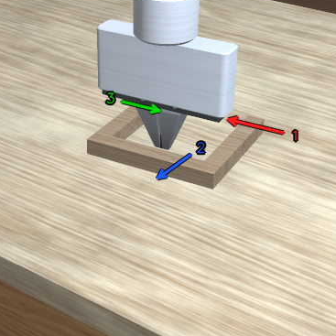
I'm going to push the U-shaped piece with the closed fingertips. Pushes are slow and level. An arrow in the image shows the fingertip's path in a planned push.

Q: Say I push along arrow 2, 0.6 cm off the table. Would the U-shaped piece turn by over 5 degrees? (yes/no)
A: yes
